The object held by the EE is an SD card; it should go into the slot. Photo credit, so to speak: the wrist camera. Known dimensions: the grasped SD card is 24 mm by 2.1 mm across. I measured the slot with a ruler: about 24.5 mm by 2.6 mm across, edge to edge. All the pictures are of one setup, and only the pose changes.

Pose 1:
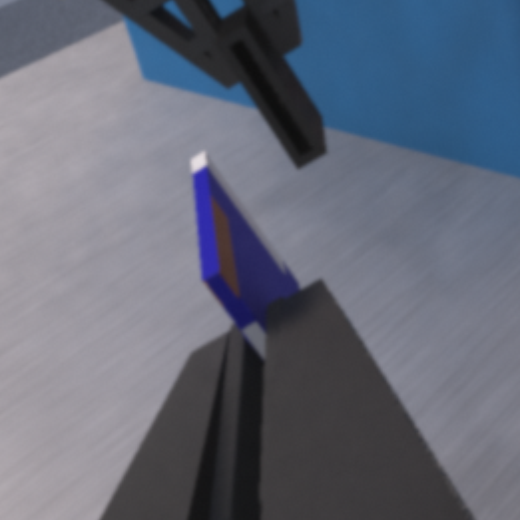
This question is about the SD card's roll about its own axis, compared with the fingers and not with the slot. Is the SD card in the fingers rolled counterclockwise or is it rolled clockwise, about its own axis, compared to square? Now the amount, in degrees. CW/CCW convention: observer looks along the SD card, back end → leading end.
0°
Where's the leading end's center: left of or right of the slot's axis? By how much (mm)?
left, 2.7 mm
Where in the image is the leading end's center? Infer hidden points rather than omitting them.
[246, 222]

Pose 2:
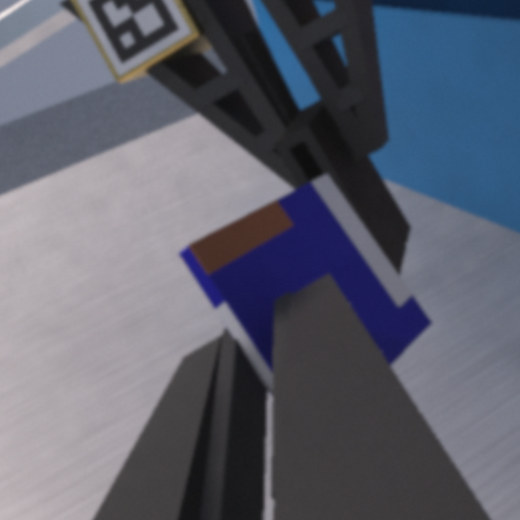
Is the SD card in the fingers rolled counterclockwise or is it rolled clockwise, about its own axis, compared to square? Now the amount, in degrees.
counterclockwise, 6°
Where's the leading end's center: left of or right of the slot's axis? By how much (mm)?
right, 7.1 mm
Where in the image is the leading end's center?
[374, 250]
